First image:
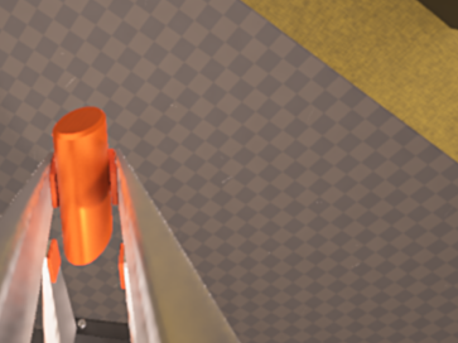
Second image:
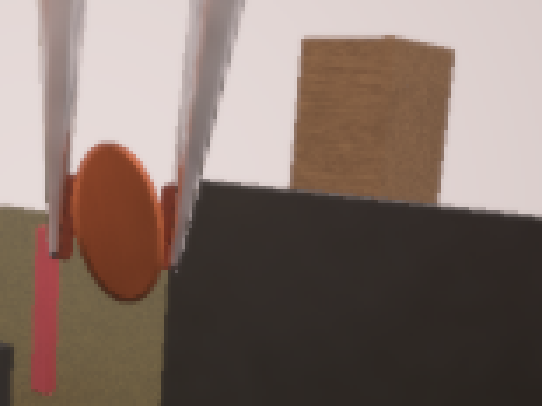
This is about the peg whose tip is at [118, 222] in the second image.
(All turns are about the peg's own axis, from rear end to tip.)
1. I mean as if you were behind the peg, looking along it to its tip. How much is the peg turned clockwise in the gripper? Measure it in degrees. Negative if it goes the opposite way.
16.0
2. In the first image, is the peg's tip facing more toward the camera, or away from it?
Away
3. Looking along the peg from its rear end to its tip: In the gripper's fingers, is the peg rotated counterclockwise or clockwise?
Clockwise
